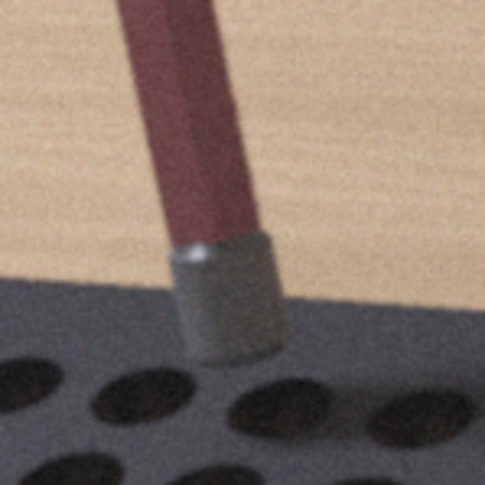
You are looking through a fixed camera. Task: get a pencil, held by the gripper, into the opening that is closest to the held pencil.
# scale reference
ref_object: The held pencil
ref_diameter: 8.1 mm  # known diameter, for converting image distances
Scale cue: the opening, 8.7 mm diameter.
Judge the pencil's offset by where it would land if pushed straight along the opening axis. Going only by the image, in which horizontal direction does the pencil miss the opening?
Leftward

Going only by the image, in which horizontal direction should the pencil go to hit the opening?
Rightward

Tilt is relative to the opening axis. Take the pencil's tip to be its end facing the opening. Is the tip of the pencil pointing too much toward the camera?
Yes
